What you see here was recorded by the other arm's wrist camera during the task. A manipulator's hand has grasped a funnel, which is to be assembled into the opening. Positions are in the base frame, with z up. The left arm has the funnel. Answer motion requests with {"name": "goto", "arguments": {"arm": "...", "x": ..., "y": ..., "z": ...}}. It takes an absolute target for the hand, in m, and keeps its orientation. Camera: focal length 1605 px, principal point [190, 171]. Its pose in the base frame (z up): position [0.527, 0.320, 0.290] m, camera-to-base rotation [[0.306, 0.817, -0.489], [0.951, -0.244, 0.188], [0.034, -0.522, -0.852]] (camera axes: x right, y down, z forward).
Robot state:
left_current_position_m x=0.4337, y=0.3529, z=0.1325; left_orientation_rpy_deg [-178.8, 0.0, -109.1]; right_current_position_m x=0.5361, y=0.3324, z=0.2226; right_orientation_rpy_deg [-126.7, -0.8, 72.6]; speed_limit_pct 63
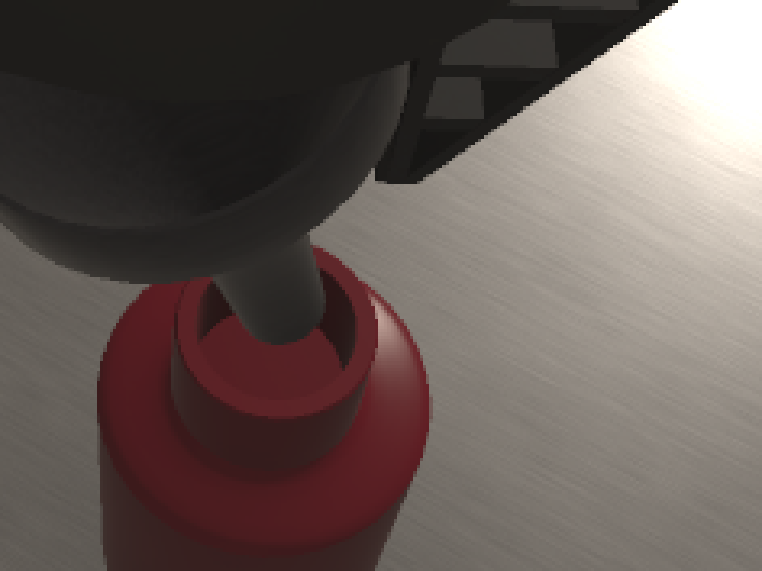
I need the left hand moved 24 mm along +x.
{"name": "goto", "arguments": {"arm": "left", "x": 0.4577, "y": 0.3529, "z": 0.1325}}

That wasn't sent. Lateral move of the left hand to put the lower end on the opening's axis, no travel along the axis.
{"name": "goto", "arguments": {"arm": "left", "x": 0.4318, "y": 0.3536, "z": 0.1325}}
